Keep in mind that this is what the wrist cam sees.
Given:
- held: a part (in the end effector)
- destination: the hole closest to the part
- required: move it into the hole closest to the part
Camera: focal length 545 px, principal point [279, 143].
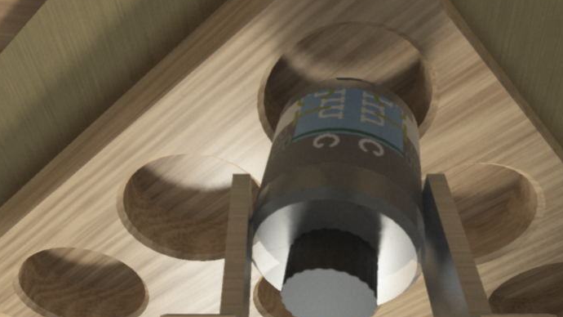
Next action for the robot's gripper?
Swing the part's tail end 9.0° to the right and 3.1° away from the viewer, pivoting on its leading end. Shift the part 7.8 mm toward the viewer. Then slide it straight in.
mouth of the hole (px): [348, 104]
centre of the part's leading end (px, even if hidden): [346, 134]
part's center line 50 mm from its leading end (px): [333, 255]
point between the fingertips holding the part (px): [335, 202]
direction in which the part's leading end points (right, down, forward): [0.16, -0.61, 0.78]
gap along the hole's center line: 4.8 mm
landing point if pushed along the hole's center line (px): [345, 125]
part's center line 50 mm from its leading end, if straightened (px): [366, 260]
